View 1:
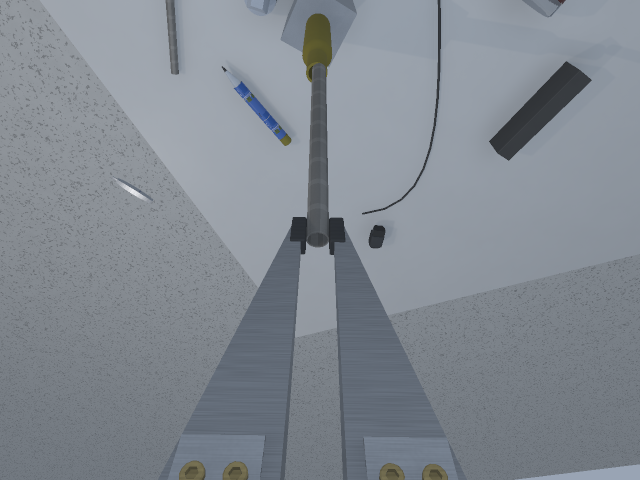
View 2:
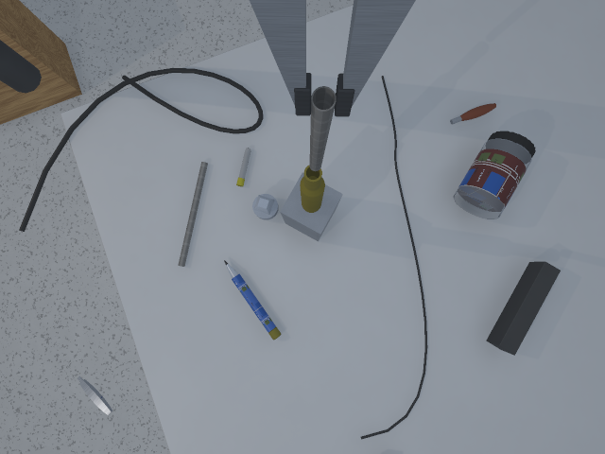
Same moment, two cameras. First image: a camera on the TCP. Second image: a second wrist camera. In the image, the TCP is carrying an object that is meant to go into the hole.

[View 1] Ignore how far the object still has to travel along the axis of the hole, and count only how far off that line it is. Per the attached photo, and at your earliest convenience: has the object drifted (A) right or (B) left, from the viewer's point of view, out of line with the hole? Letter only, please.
A
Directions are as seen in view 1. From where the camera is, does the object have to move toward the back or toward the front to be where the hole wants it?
back
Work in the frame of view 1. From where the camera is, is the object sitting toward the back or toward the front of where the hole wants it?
front
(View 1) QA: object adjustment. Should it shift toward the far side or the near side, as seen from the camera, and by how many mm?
Far side, 4.1 mm
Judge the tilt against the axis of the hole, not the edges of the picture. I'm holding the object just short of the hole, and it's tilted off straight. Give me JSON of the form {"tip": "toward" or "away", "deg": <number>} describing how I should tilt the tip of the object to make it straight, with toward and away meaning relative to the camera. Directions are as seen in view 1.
{"tip": "away", "deg": 7}
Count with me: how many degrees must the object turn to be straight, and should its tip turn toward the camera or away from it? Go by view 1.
7 degrees, away from the camera.
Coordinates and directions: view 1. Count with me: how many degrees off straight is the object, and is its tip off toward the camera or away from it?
7 degrees, toward the camera.
